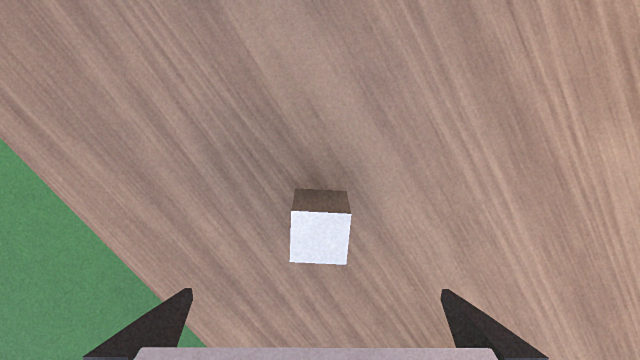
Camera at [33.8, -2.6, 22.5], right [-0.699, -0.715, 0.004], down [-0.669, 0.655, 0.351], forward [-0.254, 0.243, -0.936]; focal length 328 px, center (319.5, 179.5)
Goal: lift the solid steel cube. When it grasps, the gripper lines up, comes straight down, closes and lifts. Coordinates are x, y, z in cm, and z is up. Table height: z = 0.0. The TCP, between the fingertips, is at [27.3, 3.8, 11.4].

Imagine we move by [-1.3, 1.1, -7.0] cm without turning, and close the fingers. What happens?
The fingers miss it, and close on air.

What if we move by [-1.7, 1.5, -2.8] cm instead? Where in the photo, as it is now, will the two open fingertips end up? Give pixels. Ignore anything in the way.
[220, 293] and [419, 294]

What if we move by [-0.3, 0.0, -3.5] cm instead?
[220, 250] and [420, 251]

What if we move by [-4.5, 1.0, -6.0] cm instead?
[273, 279] and [437, 279]

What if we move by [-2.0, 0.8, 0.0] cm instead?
[219, 330] and [455, 331]

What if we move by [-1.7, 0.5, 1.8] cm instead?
[202, 358] and [474, 358]

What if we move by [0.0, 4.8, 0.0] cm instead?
[126, 354] and [355, 354]
